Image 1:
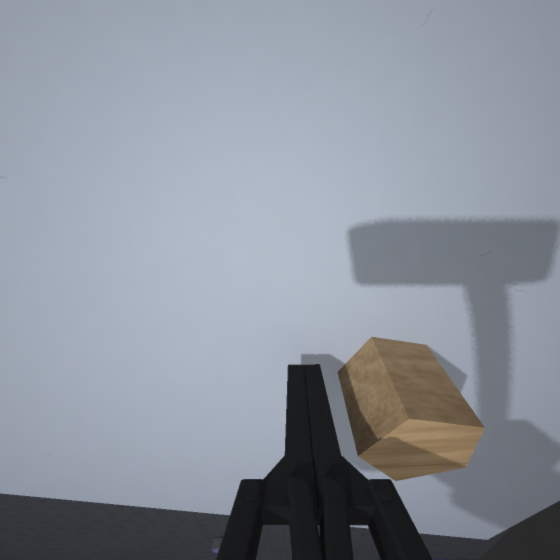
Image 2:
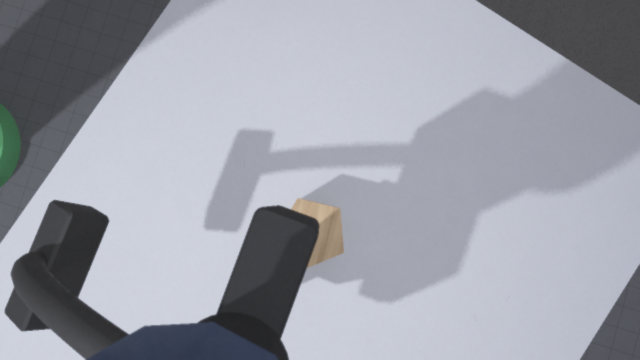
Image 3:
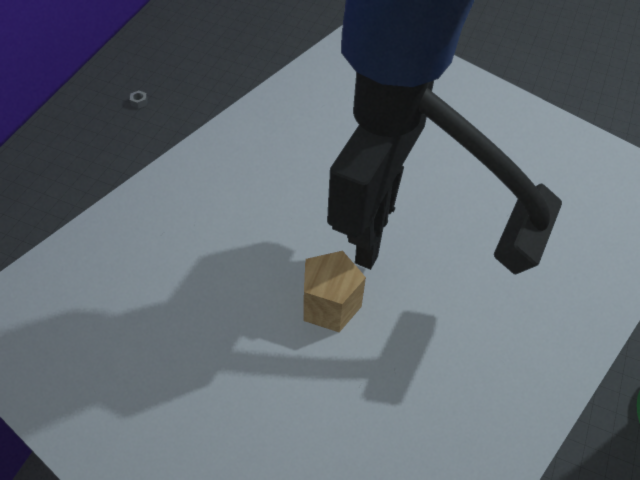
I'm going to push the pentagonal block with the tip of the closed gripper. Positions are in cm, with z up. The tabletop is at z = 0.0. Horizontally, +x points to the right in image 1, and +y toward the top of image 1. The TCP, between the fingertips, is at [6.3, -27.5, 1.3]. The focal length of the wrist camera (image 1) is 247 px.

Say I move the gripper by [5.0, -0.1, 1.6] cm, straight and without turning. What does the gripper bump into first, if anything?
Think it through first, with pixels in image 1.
Path of the gripper's tip: [303, 374] to [418, 406]
Height above the table: 1.3 cm to 2.9 cm
After 1.3 cm, a finger hits the pentagonal block at [368, 448].
Answer: The pentagonal block
